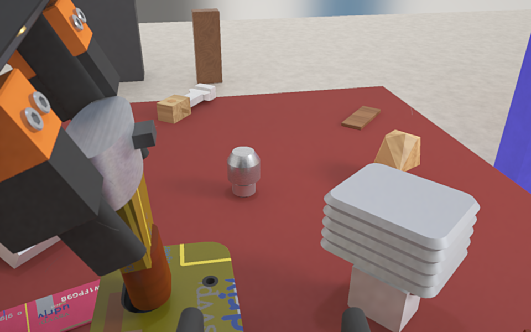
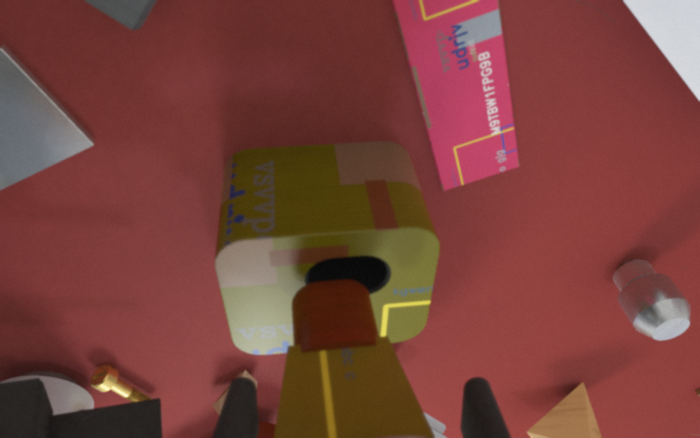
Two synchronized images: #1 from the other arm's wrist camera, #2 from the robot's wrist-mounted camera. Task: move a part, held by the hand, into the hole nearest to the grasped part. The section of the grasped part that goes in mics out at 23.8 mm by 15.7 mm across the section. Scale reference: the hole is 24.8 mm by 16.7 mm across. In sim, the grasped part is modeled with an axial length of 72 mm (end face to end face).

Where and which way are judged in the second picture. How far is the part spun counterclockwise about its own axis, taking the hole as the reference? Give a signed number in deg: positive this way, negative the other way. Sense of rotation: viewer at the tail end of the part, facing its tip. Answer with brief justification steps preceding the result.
Across its tip, its midline runs from [293, 302] to [367, 295]
Matched to the hole, that would run from [293, 302] to [367, 295]
So it's rolled about 0°
So: 0
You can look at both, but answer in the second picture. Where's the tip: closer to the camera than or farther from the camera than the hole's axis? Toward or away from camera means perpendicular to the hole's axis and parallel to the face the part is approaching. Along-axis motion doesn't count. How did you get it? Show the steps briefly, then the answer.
The second picture: tip at [330, 299], hole at [348, 277]
The first picture: tip at [152, 289], hole at [145, 288]
Let g be the gap along the axis, d the offset away from the second picture's camera, and s the offset to the right in the second picture
s ≈ -6.2 mm
In the second picture it looks 5.6 mm out along the axis: 0.75 g + 0.66 d + 0.02 s = 5.6
In the first picture it looks 2.8 mm across the axis (right is positive): 1.0 d + 0.07 s = 2.8
Solving: g = 4.8 mm, d = 3.2 mm
So: farther
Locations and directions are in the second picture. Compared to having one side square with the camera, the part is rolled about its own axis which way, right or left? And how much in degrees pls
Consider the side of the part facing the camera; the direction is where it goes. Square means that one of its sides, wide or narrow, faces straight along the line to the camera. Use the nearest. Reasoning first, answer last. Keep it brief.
Across its tip, its midline runs from [293, 302] to [367, 295]
Square to the camera, that would run from [294, 304] to [366, 293]
So it's rolled about 5° right
So: 5 degrees right
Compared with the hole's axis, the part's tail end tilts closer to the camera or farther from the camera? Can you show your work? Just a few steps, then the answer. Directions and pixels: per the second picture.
Tip at [330, 299]
30 mm back along its center line: [342, 380]
If it were straight, that would be at [341, 388]
The difference has a component of 7.4 px closer to the camera
At about 2.04 px/mm, that's 7.4 / 2.04 = 3.6 mm
Its tail end leans asin(3.6 / 30) = 7° that way, so its tip points farther from the camera
So: closer
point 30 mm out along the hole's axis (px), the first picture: [135, 229]
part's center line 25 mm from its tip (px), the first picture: [136, 239]
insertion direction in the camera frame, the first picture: [0.00, 0.88, 0.48]
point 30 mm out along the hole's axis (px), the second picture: [361, 362]
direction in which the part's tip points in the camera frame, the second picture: [-0.13, -0.57, 0.81]
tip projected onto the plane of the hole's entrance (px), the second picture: [329, 287]
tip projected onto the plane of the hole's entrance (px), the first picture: [153, 298]
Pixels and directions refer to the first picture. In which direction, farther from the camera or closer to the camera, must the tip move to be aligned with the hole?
farther
